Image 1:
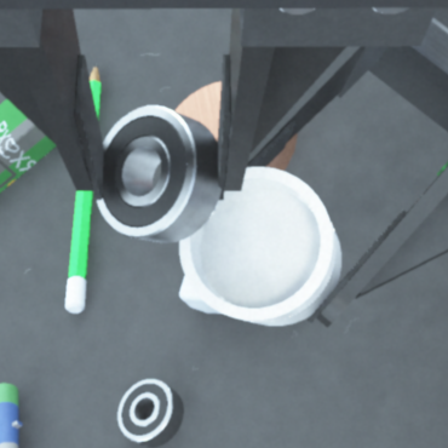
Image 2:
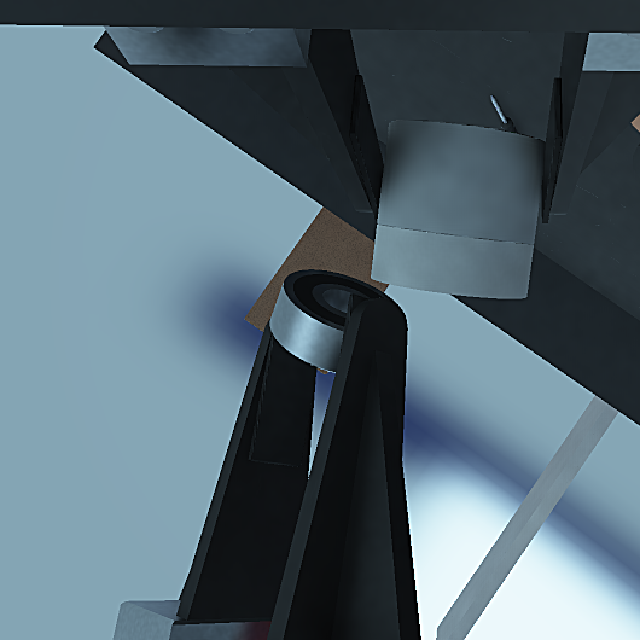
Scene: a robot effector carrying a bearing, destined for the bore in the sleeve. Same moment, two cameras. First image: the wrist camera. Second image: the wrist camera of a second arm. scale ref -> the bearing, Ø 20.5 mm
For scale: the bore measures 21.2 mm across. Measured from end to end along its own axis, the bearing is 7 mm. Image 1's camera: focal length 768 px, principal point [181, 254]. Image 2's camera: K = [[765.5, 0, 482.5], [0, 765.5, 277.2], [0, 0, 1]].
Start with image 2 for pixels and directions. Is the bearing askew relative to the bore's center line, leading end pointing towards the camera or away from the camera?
towards

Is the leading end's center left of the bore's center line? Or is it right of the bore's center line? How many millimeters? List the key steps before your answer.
Leading end at [346, 301], bore at [449, 286]
Gap along the axis ≈ 4.6 mm
Pushed straight in, it lands at [349, 273]
Its miss has a component of 100.1 px left
Scale that way ≈ 6.33 px/mm
Offset = 100.1 / 6.33 = 15.8 mm
Answer: left, 15.8 mm

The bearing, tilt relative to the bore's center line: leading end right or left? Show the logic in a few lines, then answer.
Leading end at [346, 301]
10 mm back along its center line: [326, 353]
If it were straight, that would be at [339, 363]
The difference has a component of 15.4 px left
At about 6.24 px/mm, that's 15.4 / 6.24 = 2.5 mm
Its tail end leans asin(2.5 / 10) = 14° that way, so its leading end points right
Answer: right

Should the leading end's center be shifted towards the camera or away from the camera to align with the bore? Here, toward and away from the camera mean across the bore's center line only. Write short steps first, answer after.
Image 2: leading end at [346, 301], bore at [449, 286]
Image 1: leading end at [171, 179], bore at [253, 242]
Let g be the gap along the axis, d the offset away from image 2's camera, and s the offset to the right in image 2
s ≈ -15.8 mm
In image 2 it looks 4.5 mm out along the axis: 1.0 g - 0.09 d - 0.01 s = 4.5
In image 1 it looks 0.8 mm across the axis (down is positive): 0.99 d + 0.12 s = 0.8
Solving: g = 4.6 mm, d = 2.7 mm
Answer: towards
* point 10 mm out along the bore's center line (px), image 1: [242, 232]
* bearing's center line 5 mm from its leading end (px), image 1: [151, 174]
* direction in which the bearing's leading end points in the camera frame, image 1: [0.61, 0.10, 0.79]
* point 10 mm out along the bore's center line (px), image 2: [441, 348]
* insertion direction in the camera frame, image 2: [0.13, -0.99, -0.07]
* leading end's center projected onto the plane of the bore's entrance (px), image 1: [178, 185]

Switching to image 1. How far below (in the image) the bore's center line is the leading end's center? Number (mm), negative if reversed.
-10.0

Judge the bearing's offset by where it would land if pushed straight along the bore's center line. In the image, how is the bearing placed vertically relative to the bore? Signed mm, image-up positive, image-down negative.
+10.0 mm
